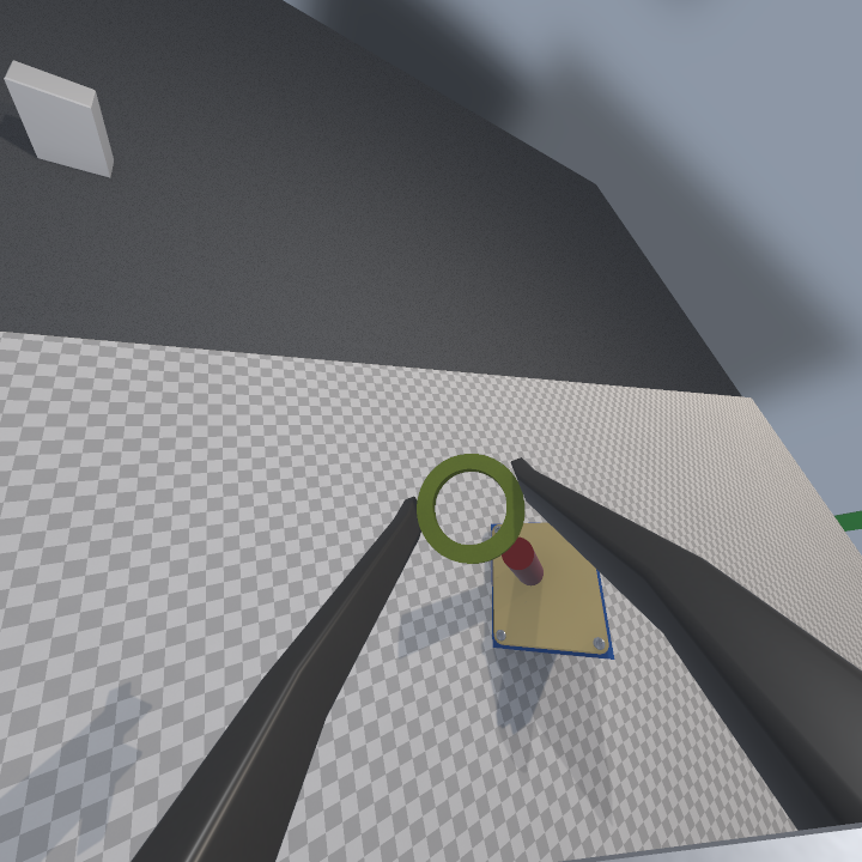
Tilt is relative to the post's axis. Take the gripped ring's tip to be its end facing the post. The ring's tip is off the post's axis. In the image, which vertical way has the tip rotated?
Up

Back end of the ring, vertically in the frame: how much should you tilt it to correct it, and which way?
11°, up

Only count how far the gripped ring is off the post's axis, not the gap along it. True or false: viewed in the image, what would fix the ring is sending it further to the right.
True

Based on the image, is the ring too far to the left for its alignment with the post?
Yes

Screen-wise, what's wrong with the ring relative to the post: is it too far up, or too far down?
It's too far down on the screen.

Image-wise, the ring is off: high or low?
Low
